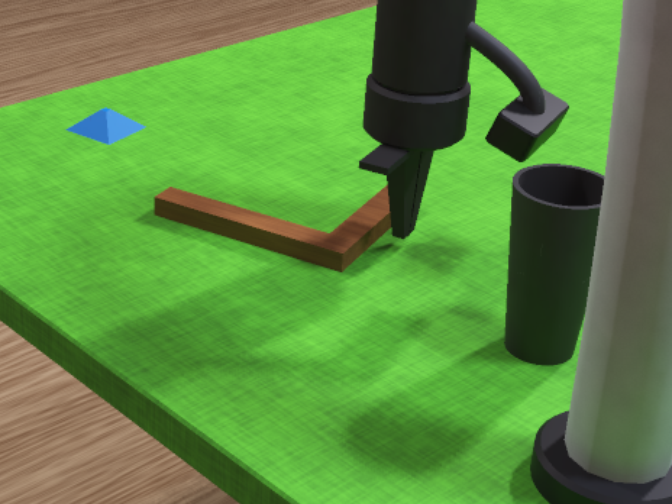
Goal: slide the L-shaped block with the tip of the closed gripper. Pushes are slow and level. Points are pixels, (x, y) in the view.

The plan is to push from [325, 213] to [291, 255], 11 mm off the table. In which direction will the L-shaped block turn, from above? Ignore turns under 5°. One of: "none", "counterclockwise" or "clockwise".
clockwise
